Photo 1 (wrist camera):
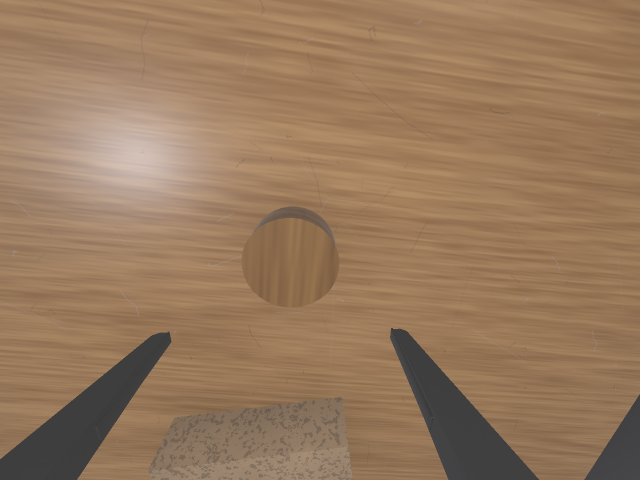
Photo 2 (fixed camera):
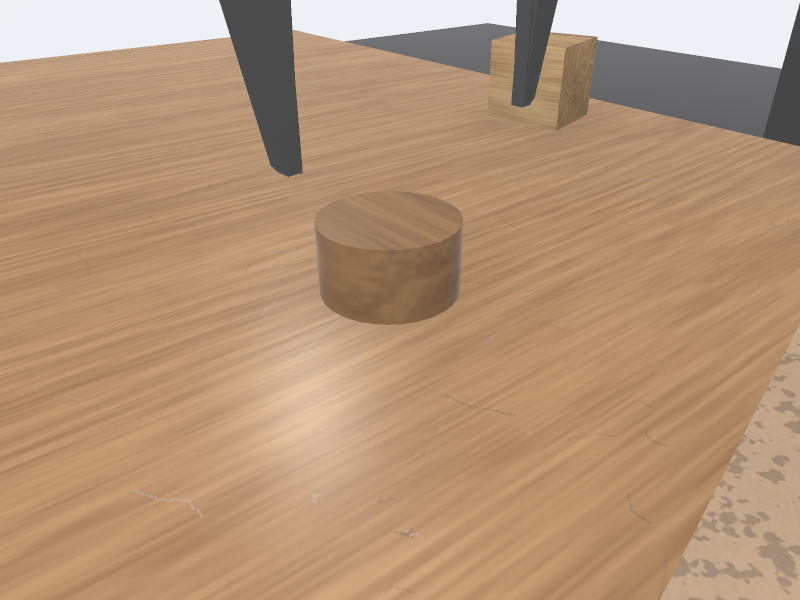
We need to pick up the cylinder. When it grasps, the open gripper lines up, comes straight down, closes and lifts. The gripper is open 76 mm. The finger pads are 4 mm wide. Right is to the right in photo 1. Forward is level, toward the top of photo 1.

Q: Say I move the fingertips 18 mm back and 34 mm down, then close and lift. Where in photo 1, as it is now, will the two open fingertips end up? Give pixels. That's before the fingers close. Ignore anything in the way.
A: (212, 321) and (368, 318)

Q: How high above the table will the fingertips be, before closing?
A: 15 mm

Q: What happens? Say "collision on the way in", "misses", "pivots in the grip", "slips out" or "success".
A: misses

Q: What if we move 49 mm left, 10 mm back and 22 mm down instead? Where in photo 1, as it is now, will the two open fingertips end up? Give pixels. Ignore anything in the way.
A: (83, 324) and (263, 322)
